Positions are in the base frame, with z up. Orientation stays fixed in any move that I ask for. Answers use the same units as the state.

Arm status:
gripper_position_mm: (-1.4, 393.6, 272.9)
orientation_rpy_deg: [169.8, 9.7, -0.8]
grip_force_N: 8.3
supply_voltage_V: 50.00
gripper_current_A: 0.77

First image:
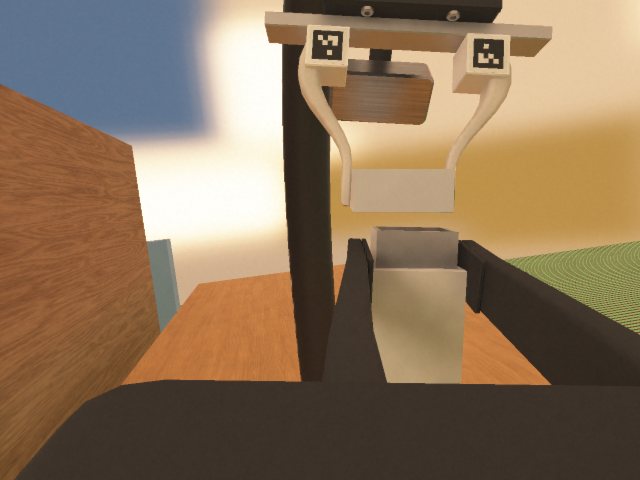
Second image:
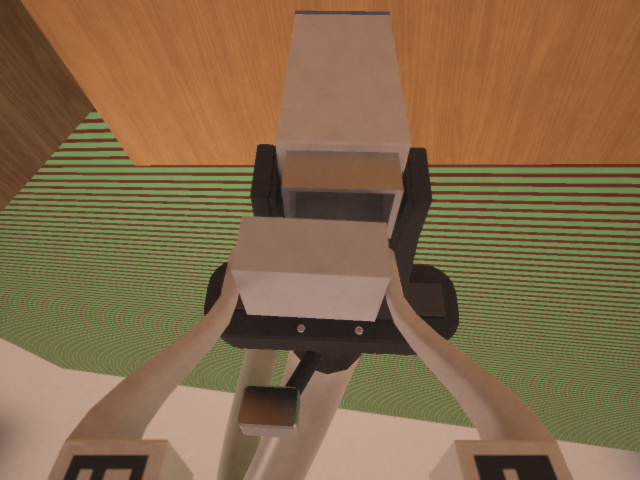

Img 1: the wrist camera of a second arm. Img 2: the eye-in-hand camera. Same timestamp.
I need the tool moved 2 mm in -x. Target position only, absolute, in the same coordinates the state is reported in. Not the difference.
(-3.4, 393.6, 272.9)
